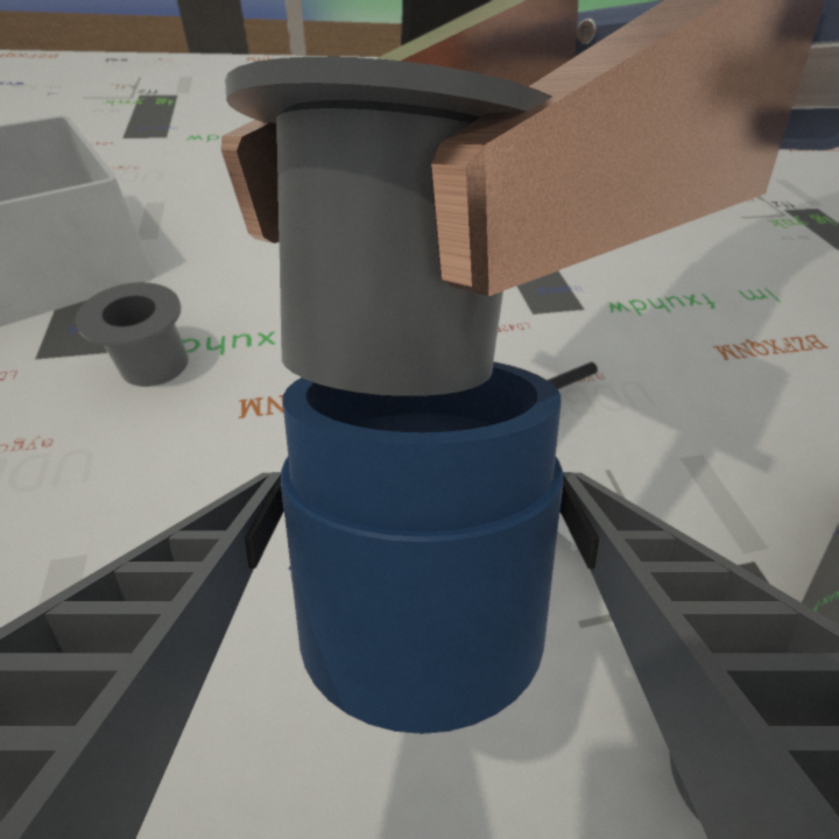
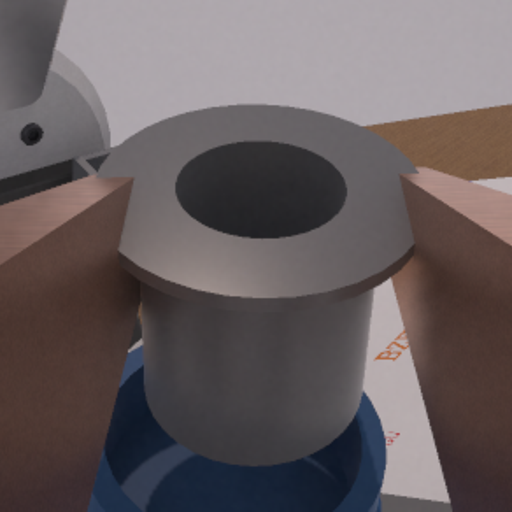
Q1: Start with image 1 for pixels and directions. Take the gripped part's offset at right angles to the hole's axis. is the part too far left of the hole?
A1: yes
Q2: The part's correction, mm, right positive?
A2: 5.1 mm
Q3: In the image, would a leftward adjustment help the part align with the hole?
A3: No
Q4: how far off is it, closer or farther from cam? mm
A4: closer, 2.5 mm
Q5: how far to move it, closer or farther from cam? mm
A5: farther, 2.5 mm
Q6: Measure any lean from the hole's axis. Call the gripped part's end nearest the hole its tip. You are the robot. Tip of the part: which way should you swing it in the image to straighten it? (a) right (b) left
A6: a
